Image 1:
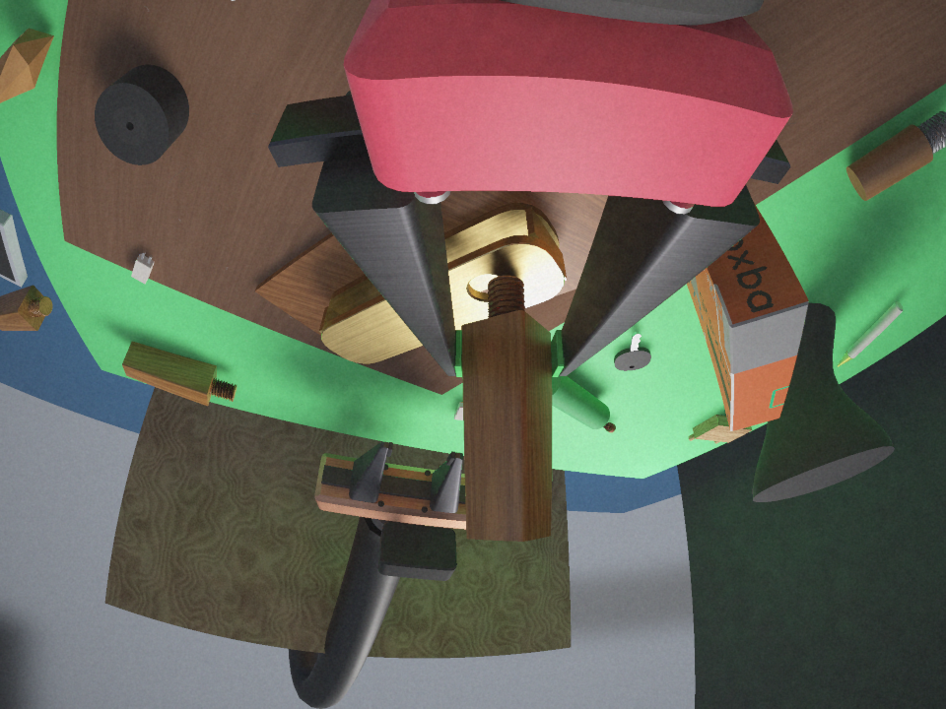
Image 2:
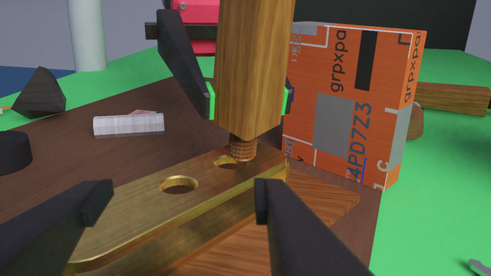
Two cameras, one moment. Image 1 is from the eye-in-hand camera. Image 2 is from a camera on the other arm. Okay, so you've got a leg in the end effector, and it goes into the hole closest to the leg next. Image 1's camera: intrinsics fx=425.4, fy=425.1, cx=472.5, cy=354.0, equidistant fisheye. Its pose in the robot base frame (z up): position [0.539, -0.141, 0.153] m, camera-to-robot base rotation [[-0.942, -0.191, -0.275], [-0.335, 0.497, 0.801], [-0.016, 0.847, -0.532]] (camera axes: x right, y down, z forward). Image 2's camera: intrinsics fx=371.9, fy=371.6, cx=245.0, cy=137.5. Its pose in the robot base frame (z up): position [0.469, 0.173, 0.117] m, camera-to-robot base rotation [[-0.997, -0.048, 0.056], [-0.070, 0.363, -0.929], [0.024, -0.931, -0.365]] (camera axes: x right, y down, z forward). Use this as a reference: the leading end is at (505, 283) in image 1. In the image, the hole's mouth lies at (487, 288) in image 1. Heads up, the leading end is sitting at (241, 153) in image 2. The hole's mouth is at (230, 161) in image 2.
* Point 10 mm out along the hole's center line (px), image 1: (487, 306)
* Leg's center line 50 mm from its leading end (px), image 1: (508, 399)
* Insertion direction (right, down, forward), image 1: [0.02, -0.85, 0.53]
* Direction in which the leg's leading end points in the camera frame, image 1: [0.01, -0.94, 0.34]
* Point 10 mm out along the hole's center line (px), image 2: (230, 144)
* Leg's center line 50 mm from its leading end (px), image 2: (250, 70)
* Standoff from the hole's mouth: 1.6 mm
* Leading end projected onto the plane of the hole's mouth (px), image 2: (241, 156)
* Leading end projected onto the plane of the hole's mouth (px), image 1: (505, 280)
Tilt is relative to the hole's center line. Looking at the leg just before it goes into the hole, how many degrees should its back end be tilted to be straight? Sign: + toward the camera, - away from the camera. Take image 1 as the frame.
+12.3°
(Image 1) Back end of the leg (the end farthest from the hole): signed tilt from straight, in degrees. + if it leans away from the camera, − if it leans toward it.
12.3°
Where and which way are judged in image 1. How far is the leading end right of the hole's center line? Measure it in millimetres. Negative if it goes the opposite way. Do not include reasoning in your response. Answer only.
7.9
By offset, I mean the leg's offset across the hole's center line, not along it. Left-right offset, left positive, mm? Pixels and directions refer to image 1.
-7.9 mm
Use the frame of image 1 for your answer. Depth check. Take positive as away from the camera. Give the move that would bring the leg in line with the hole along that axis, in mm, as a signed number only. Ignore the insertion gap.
+4.8
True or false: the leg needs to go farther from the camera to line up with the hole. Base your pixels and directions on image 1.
True
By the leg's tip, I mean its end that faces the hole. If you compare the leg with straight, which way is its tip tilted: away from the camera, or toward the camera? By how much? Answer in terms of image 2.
Away from the camera, 11.8 degrees
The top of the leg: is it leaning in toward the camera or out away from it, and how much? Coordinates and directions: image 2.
In toward the camera, 11.8 degrees
